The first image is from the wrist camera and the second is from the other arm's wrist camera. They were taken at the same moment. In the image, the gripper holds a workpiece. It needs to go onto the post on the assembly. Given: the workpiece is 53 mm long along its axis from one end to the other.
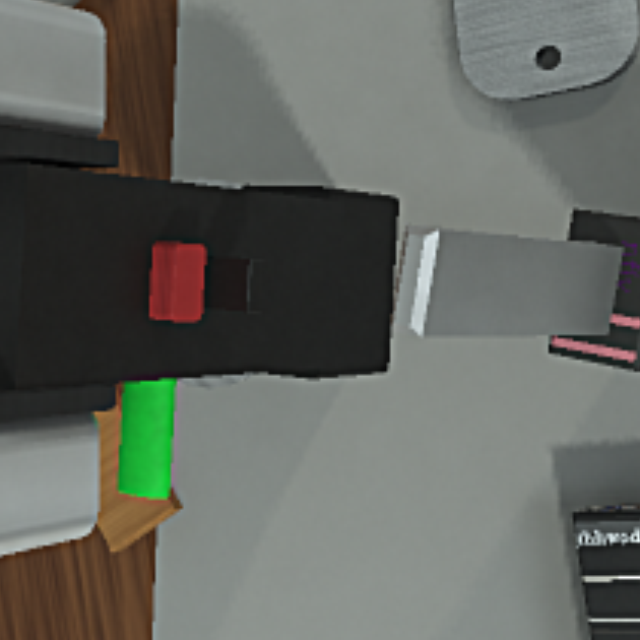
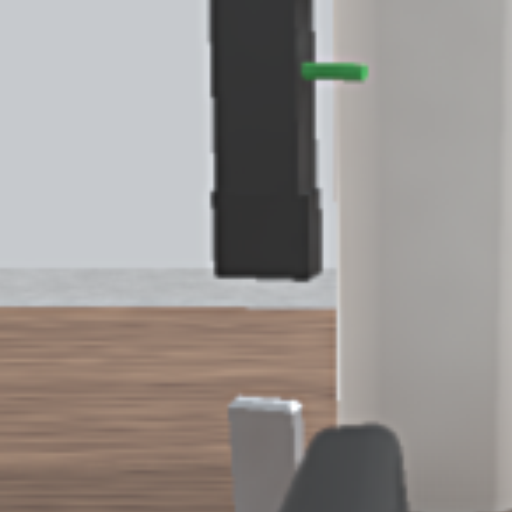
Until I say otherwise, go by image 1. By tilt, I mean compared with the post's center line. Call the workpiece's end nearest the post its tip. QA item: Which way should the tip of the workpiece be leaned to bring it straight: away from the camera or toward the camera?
The tip should be leaned 5° toward the camera.
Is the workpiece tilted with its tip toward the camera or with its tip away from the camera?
It's tilted 5° with its tip away from the camera.
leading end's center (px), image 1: (351, 282)
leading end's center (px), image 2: (268, 275)
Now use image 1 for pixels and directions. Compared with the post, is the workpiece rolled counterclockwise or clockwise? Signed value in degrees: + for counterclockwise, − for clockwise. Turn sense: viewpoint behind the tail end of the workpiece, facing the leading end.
6
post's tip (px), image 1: (409, 280)
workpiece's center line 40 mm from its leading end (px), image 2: (262, 9)
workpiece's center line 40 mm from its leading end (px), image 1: (83, 275)
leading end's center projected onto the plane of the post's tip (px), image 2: (274, 390)
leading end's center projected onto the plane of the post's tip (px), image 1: (453, 286)
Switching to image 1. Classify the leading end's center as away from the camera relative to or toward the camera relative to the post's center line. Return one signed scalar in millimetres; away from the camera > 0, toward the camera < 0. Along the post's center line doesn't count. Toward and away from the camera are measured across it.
-5
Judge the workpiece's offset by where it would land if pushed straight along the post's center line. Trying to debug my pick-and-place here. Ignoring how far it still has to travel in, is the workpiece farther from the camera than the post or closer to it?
Closer
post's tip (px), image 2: (264, 400)
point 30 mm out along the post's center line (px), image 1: (233, 272)
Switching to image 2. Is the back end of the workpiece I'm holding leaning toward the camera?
No.
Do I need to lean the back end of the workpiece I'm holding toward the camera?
Yes.
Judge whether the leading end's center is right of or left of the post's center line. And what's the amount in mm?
right, 2 mm
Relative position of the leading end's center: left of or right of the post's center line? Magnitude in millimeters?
right, 2 mm
